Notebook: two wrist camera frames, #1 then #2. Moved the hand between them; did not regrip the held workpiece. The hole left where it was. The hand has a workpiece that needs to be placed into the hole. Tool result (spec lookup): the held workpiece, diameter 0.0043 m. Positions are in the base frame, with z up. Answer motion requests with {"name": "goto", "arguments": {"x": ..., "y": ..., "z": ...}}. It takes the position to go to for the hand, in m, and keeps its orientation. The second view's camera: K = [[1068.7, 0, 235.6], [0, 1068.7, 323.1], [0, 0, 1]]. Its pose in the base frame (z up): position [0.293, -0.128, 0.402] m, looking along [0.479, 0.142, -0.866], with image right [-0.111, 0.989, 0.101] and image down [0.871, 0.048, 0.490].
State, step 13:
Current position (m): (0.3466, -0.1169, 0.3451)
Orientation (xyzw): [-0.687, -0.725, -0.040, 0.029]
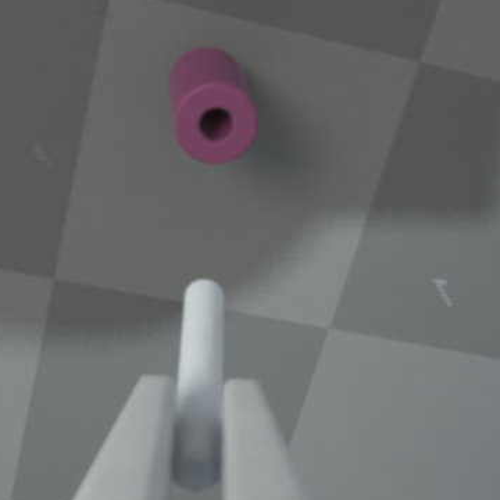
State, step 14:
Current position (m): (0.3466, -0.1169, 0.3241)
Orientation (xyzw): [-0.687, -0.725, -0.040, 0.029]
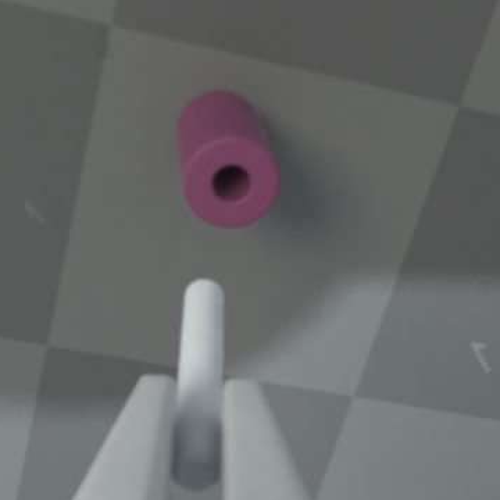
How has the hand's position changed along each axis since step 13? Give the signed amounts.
(0.0000, 0.0000, -0.0210)
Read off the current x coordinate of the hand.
0.3466
